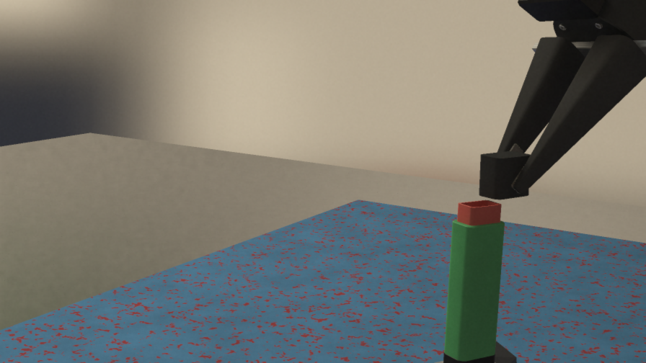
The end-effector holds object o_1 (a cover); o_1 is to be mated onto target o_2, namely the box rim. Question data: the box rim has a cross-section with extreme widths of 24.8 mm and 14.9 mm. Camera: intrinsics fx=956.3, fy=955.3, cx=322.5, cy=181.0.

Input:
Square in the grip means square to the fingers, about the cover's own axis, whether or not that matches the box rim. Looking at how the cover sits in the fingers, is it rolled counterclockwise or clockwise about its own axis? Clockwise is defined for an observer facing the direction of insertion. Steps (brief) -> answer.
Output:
Across its lower end, its midline runs from x=492, y=192 to x=515, y=197
Square in the fingers, that would run from x=494, y=192 to x=513, y=198
So it's rolled about 8° counterclockwise
Answer: Counterclockwise
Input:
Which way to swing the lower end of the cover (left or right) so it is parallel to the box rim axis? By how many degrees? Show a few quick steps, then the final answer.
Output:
Lower end at x=503, y=195
20 mm back along its center line: x=505, y=164
If it were straight, that would be at x=506, y=164
The difference has a component of 0.9 px left
At about 1.6 px/mm, that's 0.9 / 1.6 = 0.6 mm
Its top leans asin(0.6 / 20) = 2° that way, so its lower end points right
Answer: Left, 2°
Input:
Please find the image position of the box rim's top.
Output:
x=479, y=203
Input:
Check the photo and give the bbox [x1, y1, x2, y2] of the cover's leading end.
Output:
[475, 190, 531, 200]
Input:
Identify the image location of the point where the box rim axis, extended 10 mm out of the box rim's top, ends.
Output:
x=481, y=188
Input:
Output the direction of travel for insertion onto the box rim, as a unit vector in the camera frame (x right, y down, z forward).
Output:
[-0.04, 0.98, 0.19]
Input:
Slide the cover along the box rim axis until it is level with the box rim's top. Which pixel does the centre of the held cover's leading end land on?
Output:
x=503, y=199
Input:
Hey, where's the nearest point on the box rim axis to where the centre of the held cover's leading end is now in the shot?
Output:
x=480, y=199
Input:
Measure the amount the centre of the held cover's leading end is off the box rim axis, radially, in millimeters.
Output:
23.3 mm
